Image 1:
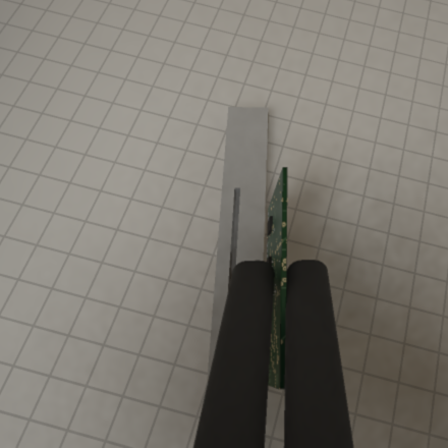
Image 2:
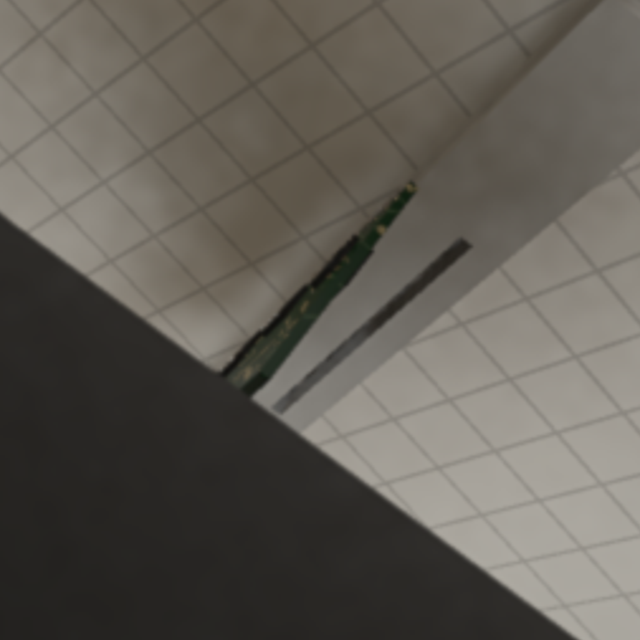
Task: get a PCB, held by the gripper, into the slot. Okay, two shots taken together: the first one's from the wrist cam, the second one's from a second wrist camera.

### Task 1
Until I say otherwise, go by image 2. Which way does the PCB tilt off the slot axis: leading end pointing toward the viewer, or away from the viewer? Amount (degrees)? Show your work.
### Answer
Leading end at (308, 290)
20 mm back along its center line: (243, 369)
If it were straight, that would be at (259, 381)
The difference has a component of 2.4 px toward the viewer
At about 4.39 px/mm, that's 2.4 / 4.39 = 0.5 mm
Its rear end leans asin(0.5 / 20) = 1° that way, so its leading end points away from the viewer
=> 1° away
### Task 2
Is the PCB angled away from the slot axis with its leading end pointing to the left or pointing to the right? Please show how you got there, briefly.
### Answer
Leading end at (308, 290)
20 mm back along its center line: (243, 369)
If it were straight, that would be at (259, 381)
The difference has a component of 19.6 px to the left
At about 7.0 px/mm, that's 19.6 / 7.0 = 2.8 mm
Its rear end leans asin(2.8 / 20) = 8° that way, so its leading end points to the right
=> Right
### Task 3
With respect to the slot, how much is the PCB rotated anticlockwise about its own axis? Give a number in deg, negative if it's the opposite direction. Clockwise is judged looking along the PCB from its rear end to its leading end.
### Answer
0
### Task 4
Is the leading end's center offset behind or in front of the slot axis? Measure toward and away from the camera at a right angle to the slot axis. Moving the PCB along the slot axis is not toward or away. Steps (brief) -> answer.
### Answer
Image 2: leading end at (308, 290), slot at (361, 335)
Image 1: leading end at (267, 288), slot at (232, 261)
Let g be the gap along the axis, d the offset away from image 2's camera, and s the offset to the right in image 2
s ≈ -11.0 mm
In image 2 it looks -2.7 mm out along the axis: 0.74 g + 0.67 d + 0.03 s = -2.7
In image 1 it looks -15.0 mm out along the axis: 0.22 g + 0.93 d + 0.29 s = -15.0
Solving: g = 10.6 mm, d = -15.2 mm
=> In front
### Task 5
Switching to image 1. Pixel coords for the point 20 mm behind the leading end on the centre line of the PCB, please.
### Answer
(274, 279)
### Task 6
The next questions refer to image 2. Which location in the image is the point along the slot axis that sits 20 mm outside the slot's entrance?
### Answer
(321, 422)
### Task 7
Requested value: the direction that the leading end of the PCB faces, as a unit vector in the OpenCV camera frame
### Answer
[0.46, -0.45, 0.76]
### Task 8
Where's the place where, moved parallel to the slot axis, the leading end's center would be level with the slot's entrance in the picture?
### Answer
(330, 249)
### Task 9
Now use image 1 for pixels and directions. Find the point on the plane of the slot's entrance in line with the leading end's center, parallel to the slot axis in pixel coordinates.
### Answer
(268, 292)
